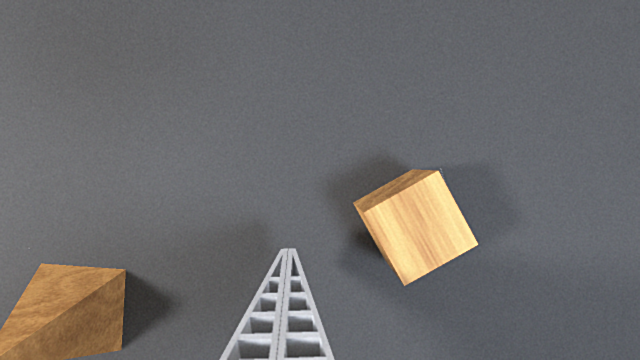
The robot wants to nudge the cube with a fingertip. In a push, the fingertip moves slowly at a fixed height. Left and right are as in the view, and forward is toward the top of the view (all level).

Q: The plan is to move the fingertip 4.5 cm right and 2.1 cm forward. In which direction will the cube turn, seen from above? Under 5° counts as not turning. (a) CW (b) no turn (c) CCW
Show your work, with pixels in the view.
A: The push goes from (289, 266) to (400, 212).
In the view, it goes mostly right.
The center of mass is at (408, 221). Projected to the push's height, it's at (415, 225).
The push's line passes above the center of mass.
Pushing right, above the center of mass, turns it clockwise.
Answer: a
